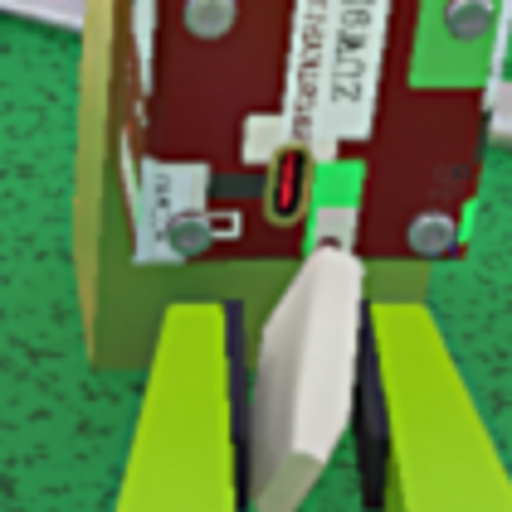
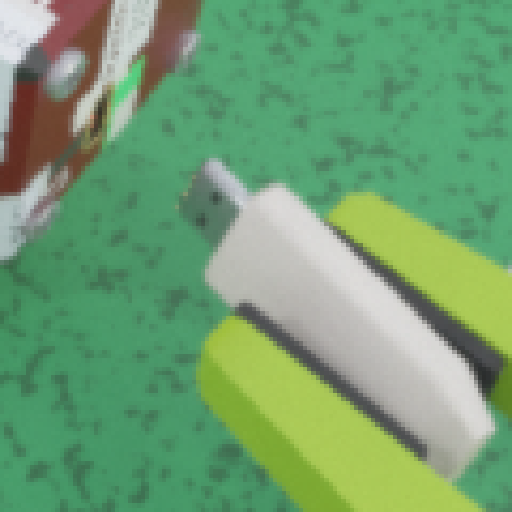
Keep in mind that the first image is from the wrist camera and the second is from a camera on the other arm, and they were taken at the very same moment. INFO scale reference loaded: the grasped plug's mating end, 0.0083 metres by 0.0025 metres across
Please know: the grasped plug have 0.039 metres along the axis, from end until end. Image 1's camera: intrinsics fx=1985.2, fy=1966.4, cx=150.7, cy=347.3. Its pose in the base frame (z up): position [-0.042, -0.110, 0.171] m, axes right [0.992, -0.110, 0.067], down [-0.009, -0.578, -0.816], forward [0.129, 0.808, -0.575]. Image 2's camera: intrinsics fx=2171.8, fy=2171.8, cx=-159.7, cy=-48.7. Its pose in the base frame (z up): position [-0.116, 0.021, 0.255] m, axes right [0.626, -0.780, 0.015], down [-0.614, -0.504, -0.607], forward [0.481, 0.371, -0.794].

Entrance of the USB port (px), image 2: (98, 117)
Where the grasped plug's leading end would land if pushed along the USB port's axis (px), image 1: (298, 207)
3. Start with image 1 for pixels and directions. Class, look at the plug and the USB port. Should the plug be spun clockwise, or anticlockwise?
anticlockwise
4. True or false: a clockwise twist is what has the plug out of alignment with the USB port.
True
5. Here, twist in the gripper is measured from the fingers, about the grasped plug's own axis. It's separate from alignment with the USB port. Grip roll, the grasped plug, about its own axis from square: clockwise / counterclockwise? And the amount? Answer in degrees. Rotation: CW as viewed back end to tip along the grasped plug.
Clockwise, 25°
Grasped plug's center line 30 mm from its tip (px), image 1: (296, 428)
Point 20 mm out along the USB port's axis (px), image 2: (258, 220)
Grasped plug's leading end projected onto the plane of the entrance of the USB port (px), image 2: (102, 124)
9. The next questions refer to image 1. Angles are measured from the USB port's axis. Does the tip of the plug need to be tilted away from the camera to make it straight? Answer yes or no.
no
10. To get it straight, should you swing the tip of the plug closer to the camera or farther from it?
closer
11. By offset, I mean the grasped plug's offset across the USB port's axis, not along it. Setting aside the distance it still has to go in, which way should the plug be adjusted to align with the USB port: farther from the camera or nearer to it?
Nearer
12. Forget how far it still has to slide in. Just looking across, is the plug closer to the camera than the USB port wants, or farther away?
farther away
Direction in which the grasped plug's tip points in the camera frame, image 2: [-0.60, -0.63, 0.48]
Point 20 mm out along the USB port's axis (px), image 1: (321, 282)
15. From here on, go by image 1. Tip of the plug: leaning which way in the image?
Right
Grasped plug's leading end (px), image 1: (317, 264)
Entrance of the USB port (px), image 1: (289, 183)
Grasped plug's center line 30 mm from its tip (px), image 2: (401, 391)
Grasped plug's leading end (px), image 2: (194, 184)
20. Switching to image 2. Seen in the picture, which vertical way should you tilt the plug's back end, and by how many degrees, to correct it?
Up, 12°
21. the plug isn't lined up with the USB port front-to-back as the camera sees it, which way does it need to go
forward, toward the camera
